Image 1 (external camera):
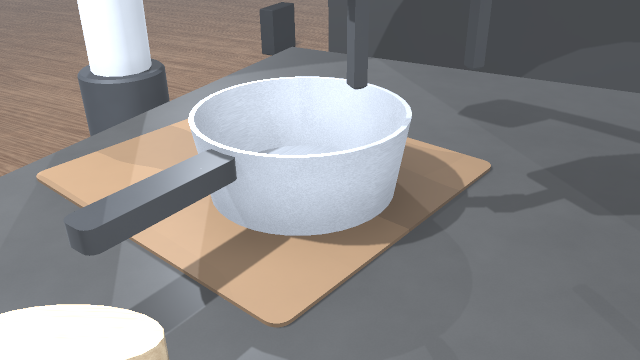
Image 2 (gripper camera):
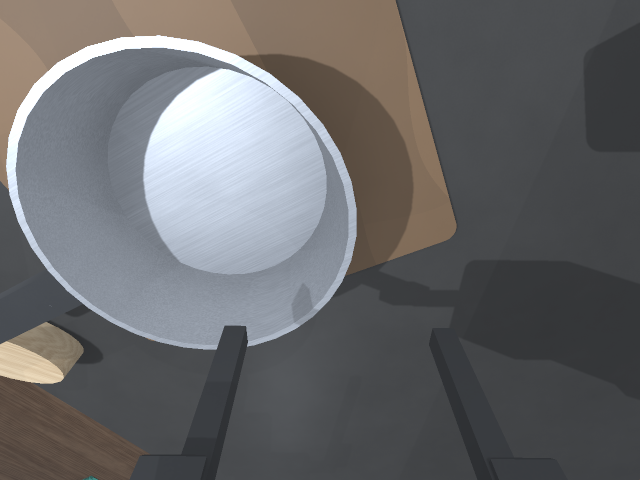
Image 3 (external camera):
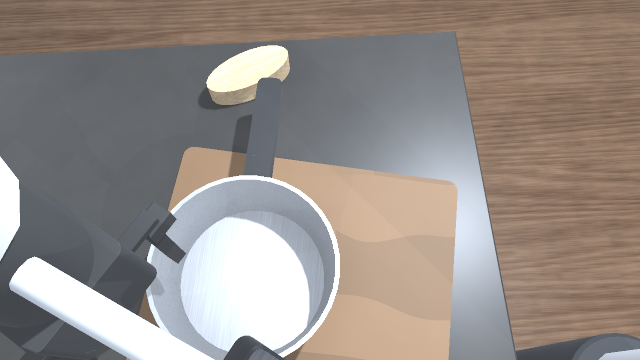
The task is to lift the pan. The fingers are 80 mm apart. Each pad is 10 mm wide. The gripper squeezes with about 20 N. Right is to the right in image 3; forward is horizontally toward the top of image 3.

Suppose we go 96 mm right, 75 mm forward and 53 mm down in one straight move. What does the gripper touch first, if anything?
The pan
